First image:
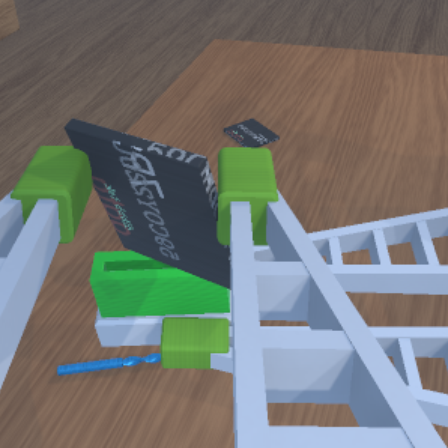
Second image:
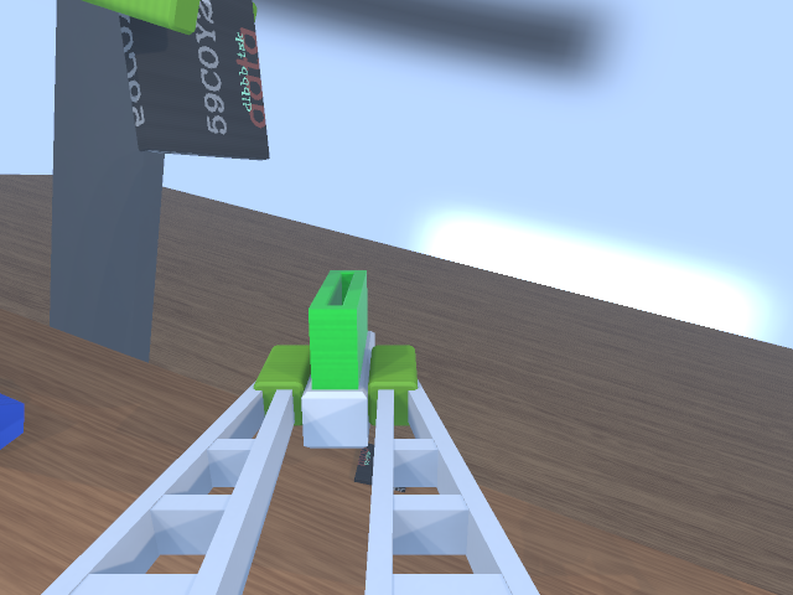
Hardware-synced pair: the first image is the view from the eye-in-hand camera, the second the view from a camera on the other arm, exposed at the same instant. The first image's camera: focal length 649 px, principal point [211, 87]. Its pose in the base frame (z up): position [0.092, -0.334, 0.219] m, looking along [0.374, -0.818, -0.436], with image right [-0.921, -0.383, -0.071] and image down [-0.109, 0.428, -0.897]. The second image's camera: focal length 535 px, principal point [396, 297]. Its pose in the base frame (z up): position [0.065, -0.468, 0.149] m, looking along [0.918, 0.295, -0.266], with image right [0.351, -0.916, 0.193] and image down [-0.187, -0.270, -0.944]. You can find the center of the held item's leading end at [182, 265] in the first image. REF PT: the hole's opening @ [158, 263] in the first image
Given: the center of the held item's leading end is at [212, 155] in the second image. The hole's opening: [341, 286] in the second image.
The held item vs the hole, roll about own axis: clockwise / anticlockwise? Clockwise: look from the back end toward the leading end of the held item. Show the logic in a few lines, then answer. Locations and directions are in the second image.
Across its leading end, its midline runs from [143, 150] to [265, 159]
Matched to the hole, that would run from [181, 145] to [235, 163]
So it's rolled about 29° clockwise
=> clockwise

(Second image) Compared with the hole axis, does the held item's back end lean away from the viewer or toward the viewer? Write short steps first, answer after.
If it were straight, the held item would be seen about 90° from end-on
It's seen about 97° from end-on
Its back end leans 97 - 90 = 7° away from the viewer, so its leading end points toward the viewer
=> away

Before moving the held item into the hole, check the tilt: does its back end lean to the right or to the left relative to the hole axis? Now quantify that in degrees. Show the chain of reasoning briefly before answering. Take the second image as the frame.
Leading end at [212, 155]
10 mm back along its center line: [203, 89]
If it were straight, that would be at [206, 87]
The difference has a component of 3.7 px to the left
At about 6.87 px/mm, that's 3.7 / 6.87 = 0.5 mm
Its back end leans asin(0.5 / 10) = 3° that way, so its leading end points to the right
=> left, 3 degrees

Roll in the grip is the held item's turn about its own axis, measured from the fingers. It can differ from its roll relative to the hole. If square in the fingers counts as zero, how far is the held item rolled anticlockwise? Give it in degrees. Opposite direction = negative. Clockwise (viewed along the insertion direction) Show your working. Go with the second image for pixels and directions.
Across its leading end, its midline runs from [143, 150] to [265, 159]
Square in the fingers, that would run from [180, 145] to [236, 163]
So it's rolled about 28° clockwise
=> -28

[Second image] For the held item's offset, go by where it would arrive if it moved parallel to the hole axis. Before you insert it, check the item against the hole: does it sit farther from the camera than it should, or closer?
Closer

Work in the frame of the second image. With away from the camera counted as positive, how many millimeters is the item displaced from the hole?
-4.8 mm
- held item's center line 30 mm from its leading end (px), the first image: [134, 149]
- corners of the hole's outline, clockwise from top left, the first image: [104, 260], [214, 256], [213, 265], [102, 270]
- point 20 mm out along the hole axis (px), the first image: [144, 200]
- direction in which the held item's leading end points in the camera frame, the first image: [0.20, 0.73, 0.65]
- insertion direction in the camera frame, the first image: [0.09, 0.79, 0.60]
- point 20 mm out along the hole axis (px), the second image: [338, 175]
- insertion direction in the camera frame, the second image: [0.00, 0.97, 0.26]
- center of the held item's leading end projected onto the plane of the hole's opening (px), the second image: [224, 299]
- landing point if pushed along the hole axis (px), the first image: [196, 340]

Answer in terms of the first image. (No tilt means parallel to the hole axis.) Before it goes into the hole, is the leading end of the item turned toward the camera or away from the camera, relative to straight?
away

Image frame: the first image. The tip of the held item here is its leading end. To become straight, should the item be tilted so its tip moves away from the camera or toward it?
It should be tilted so its tip moves toward the camera.
